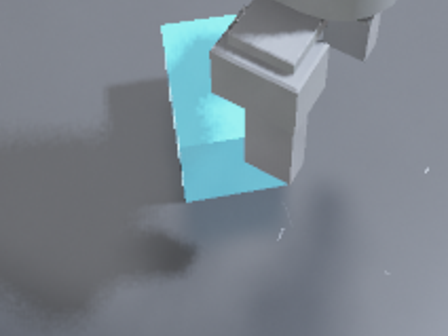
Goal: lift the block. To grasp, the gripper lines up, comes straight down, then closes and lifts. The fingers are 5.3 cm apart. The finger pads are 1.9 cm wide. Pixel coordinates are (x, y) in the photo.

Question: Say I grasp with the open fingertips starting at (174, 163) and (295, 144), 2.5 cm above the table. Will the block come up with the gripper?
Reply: Yes
